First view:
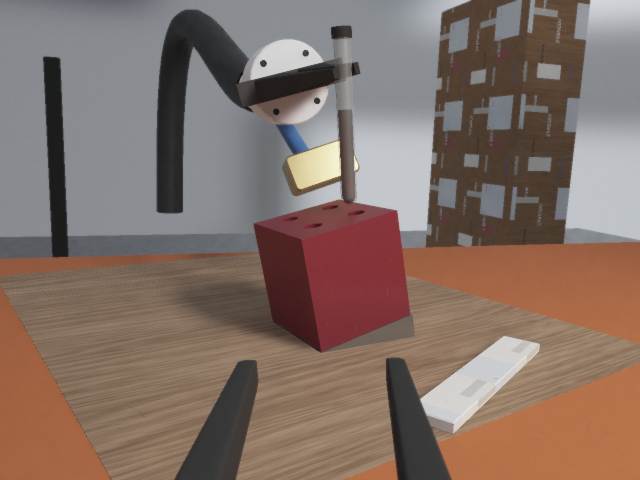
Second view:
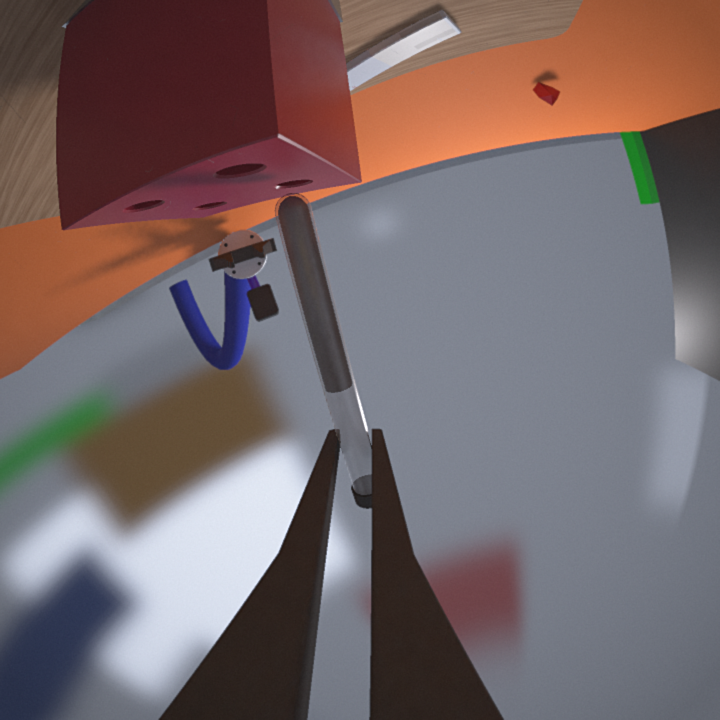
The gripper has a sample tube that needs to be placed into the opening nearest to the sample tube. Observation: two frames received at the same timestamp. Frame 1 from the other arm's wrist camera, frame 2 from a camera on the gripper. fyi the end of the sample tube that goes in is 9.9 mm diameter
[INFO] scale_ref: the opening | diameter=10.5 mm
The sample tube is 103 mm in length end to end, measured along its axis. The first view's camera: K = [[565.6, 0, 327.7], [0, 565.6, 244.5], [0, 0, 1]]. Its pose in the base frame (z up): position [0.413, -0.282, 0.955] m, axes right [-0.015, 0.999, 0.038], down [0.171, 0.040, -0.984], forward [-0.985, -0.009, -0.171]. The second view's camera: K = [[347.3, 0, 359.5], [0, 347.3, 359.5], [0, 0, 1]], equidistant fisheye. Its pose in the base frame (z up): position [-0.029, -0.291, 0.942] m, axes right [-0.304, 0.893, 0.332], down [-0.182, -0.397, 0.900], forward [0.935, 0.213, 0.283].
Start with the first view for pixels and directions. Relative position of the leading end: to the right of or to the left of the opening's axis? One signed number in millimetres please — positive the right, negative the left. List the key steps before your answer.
Leading end at [349, 204], opening at [355, 212]
Gap along the axis ≈ 4.1 mm
Pushed straight in, it lands at [350, 210]
Its miss has a component of 4.9 px to the left
Scale that way ≈ 1.63 px/mm
Offset = 4.9 / 1.63 = 3.0 mm
So: -3.0
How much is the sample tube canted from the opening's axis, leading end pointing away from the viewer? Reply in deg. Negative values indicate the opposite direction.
-2
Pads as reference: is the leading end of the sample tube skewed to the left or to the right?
Left
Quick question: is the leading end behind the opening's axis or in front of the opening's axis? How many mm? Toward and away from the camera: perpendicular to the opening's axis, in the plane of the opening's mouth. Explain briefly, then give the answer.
The first view: leading end at [349, 204], opening at [355, 212]
The second view: leading end at [288, 193], opening at [293, 184]
Let g be the gap along the axis, d the offset away from the first view's camera, and s the offset to the right in the first view
s ≈ -3.0 mm
In the first view it looks 5.9 mm out along the axis: 0.97 g + 0.23 d = 5.9
In the second view it looks 2.5 mm out along the axis: 0.98 g - 0.17 d + 0.03 s = 2.5
Solving: g = 4.1 mm, d = 8.4 mm
So: Behind, 8.4 mm
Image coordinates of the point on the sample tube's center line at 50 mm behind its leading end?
[345, 121]
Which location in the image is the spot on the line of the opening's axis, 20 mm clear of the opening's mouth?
[350, 180]
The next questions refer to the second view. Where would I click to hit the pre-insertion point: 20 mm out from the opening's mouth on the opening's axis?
[302, 249]
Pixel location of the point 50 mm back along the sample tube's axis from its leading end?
[333, 364]
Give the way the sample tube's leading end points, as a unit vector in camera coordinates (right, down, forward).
[-0.22, -0.91, -0.35]
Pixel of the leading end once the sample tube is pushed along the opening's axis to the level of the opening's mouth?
[287, 179]
